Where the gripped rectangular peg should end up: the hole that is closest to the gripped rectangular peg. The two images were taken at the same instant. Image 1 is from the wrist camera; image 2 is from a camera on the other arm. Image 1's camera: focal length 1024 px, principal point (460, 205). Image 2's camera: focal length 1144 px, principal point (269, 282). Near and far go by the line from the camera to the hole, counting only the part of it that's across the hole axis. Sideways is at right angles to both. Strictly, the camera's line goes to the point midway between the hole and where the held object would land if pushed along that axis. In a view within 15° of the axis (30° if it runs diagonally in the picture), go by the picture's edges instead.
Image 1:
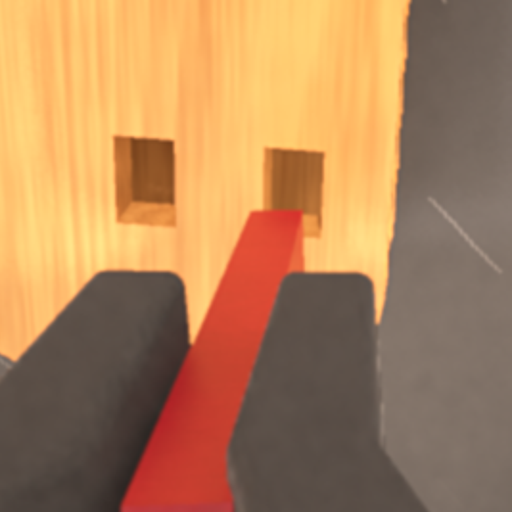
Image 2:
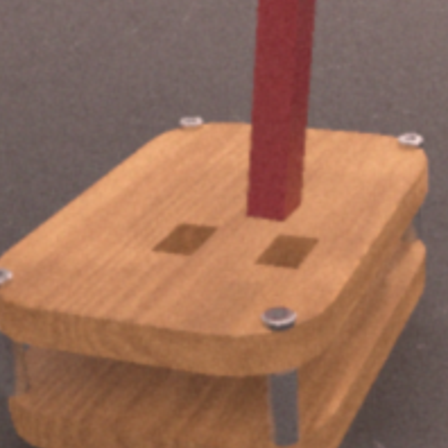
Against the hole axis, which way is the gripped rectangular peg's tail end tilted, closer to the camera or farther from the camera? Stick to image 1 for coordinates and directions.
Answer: closer
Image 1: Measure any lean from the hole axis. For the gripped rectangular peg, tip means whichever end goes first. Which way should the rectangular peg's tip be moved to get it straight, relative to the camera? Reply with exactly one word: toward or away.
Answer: toward
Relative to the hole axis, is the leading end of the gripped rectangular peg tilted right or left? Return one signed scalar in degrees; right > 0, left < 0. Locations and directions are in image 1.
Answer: -1
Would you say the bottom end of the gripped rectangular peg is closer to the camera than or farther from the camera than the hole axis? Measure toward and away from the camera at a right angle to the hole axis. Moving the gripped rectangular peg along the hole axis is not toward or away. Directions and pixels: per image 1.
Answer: farther
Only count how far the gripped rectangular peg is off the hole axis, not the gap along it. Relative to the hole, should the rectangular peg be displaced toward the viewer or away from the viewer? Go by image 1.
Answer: Toward the viewer
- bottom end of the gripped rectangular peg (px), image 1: (278, 252)
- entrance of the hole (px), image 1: (292, 193)
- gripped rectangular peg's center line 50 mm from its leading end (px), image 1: (224, 439)
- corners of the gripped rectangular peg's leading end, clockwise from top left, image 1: (250, 210), (302, 209), (305, 292), (254, 294)
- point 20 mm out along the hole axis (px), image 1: (268, 258)
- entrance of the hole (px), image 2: (287, 251)
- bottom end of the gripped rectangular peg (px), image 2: (274, 210)
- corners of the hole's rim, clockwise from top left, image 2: (278, 233), (320, 238), (297, 269), (253, 263)
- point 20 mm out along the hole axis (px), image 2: (282, 141)
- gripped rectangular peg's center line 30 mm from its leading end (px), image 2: (285, 27)
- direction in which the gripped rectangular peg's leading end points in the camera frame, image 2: [-0.06, 0.93, 0.35]
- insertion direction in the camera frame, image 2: [0.05, 0.89, 0.45]
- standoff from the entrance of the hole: 0.009 m
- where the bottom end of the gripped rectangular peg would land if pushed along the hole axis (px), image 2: (276, 261)
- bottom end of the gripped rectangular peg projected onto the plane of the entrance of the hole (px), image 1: (288, 222)
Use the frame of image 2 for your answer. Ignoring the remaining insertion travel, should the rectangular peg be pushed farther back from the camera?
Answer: Yes.
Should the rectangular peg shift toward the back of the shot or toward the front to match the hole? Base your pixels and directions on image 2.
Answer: Toward the back
